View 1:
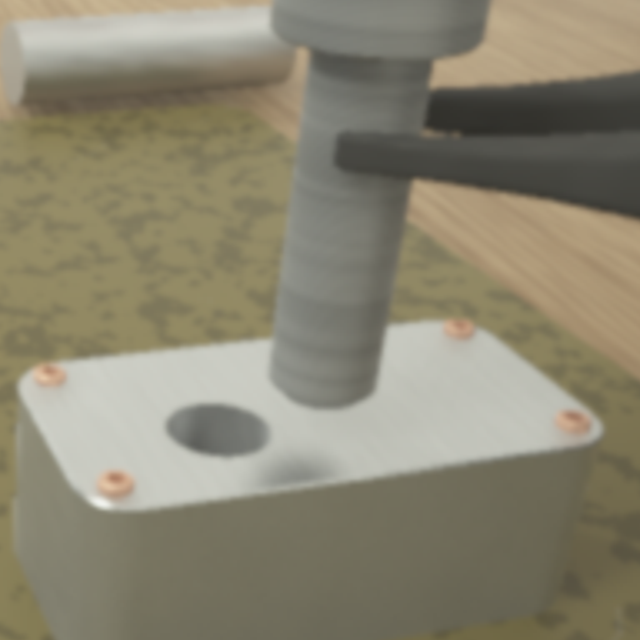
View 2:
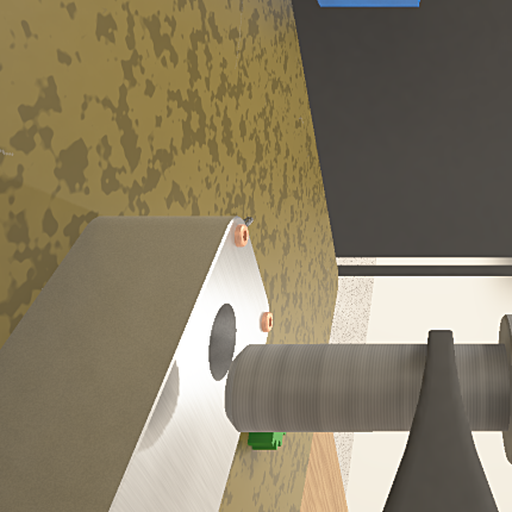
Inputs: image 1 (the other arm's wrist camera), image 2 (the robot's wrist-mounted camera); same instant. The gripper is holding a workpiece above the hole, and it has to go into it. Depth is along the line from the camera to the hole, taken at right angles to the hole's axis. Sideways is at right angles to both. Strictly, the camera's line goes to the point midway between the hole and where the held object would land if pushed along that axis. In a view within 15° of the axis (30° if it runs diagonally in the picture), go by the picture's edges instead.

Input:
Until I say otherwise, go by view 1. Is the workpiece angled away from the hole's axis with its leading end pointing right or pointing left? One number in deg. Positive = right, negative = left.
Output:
0

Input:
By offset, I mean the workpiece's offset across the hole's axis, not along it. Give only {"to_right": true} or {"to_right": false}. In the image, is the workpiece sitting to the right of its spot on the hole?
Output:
{"to_right": true}

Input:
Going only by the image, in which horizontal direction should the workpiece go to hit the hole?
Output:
Leftward
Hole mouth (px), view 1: (218,429)
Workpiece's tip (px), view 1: (320,390)
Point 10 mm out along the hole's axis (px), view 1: (225,369)
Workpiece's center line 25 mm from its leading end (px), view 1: (344,228)
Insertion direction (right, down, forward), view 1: [-0.02, 0.86, 0.51]
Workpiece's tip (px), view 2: (235,386)
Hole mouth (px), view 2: (223,341)
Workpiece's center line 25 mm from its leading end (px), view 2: (368,386)
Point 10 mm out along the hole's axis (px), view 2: (270,341)
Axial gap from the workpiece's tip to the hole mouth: 7.3 mm
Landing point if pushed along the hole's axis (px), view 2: (196,386)
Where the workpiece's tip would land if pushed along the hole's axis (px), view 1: (313,434)

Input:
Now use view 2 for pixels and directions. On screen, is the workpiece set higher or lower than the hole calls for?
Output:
lower

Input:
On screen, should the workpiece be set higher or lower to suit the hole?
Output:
higher
